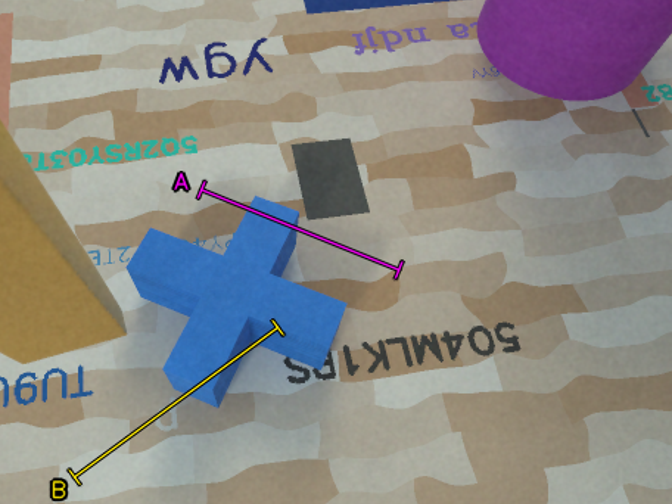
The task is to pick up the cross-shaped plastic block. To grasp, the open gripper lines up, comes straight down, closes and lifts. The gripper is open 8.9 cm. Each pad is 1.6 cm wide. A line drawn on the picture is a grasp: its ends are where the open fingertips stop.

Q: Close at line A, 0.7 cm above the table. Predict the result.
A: It's held firmly, and lifts cleanly.
